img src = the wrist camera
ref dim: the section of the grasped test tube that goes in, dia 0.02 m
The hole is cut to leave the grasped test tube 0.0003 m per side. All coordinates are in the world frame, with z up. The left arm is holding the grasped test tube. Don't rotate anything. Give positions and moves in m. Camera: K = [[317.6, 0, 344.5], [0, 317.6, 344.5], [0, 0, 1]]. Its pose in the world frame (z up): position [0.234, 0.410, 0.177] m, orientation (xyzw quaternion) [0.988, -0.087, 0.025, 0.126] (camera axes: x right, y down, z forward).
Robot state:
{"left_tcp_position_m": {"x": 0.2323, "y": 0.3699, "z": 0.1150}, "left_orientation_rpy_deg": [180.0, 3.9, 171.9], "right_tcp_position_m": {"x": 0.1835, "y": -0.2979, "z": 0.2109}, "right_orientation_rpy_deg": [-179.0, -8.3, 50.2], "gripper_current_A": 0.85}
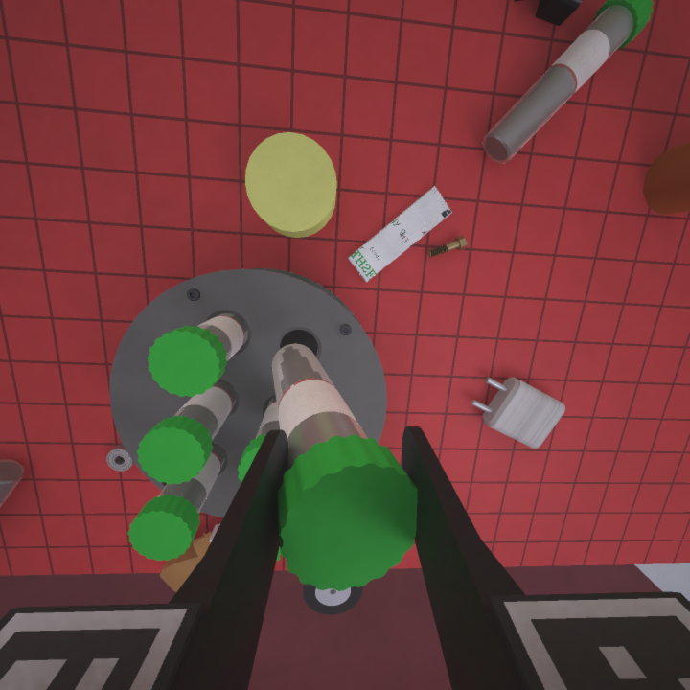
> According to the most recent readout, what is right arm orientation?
[-179.0, -8.3, 50.2]

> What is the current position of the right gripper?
{"x": 0.1835, "y": -0.2979, "z": 0.2109}

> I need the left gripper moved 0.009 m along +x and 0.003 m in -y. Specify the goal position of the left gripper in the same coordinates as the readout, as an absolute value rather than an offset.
{"x": 0.2413, "y": 0.3669, "z": 0.1150}
